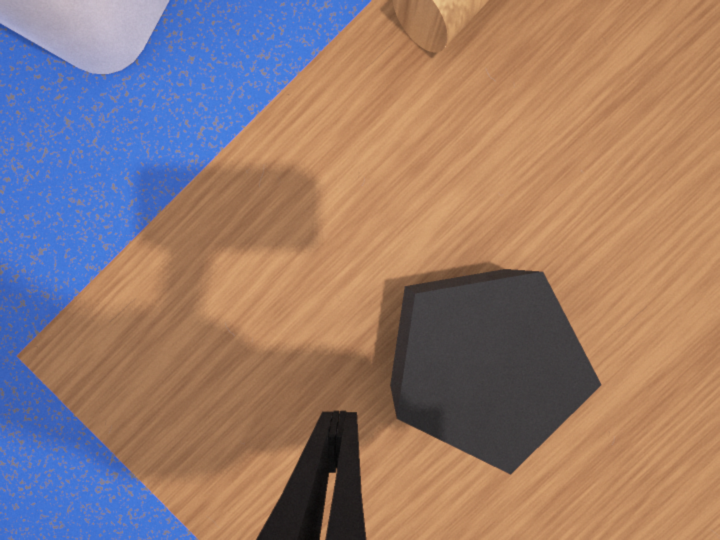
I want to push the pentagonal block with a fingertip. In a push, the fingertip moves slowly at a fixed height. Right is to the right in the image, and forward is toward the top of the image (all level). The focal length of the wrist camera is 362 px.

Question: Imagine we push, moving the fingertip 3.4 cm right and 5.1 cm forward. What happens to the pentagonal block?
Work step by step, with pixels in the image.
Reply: The push goes from (340, 426) to (427, 296).
In the image, it goes mostly up.
The center of mass is at (478, 356).
The push's line passes left of the center of mass.
Pushing up, left of the center of mass, turns it clockwise.
Answer: It slides, and turns clockwise by about 15° (seen from above).

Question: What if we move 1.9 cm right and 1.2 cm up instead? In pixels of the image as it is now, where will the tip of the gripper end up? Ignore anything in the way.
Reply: (391, 442)

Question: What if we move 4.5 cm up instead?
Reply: (328, 504)

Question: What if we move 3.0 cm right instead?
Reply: (418, 427)

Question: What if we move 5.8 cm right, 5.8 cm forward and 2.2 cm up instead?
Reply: (516, 281)

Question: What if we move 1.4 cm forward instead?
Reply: (339, 391)
